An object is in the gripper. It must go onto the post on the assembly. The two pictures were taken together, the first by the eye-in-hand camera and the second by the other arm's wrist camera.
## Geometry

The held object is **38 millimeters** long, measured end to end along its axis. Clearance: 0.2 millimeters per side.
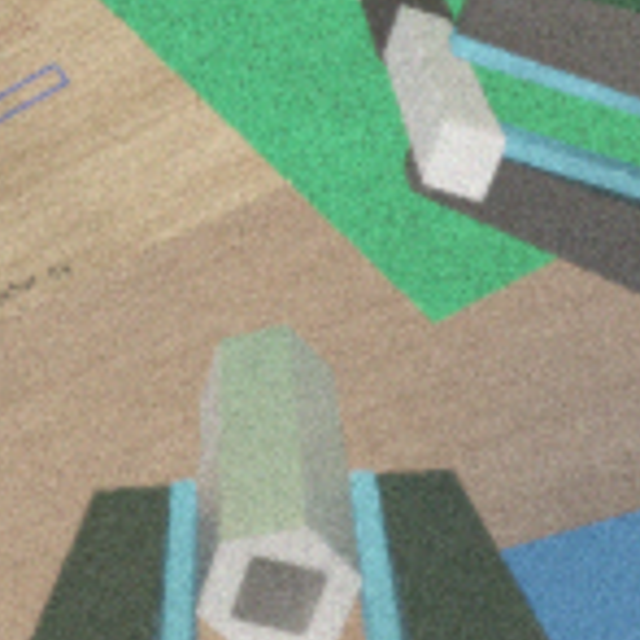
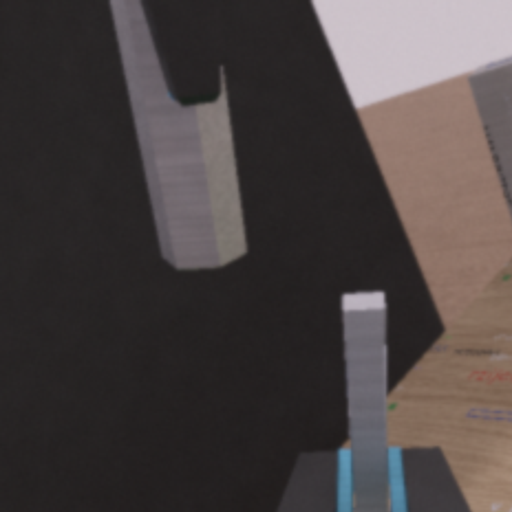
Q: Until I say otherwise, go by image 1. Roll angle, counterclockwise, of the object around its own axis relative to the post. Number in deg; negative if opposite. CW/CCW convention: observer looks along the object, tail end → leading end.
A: 0
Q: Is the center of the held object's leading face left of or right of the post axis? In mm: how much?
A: left, 23.4 mm
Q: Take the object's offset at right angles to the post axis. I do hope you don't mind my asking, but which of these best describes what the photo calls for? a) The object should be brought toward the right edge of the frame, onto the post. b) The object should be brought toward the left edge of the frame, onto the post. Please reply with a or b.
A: a
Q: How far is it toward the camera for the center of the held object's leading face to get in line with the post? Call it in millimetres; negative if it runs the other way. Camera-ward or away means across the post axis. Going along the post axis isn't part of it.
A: 16.5
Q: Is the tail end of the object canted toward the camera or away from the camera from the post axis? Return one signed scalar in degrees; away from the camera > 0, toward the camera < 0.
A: 0
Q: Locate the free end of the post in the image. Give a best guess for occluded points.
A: (464, 161)
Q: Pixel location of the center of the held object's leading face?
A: (266, 383)
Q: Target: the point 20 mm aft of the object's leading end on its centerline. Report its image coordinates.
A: (272, 481)
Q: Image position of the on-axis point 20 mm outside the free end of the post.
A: (494, 239)
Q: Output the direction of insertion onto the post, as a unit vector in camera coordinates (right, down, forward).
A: [0.03, -0.59, 0.81]
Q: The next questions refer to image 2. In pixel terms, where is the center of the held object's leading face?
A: (204, 256)
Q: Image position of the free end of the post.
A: (363, 301)
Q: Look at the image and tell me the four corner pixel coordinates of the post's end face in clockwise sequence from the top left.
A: (343, 294), (383, 292), (384, 308), (343, 310)
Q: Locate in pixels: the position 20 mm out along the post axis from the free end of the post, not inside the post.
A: (358, 161)
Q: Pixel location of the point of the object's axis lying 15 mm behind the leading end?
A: (188, 157)
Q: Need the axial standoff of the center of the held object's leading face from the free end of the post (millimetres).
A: 4.6 mm
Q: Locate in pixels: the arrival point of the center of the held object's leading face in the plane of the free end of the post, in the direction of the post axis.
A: (209, 283)
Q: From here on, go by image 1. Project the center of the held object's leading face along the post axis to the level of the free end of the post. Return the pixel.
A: (265, 363)
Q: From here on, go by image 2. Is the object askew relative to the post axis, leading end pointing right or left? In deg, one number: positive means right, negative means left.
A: 0
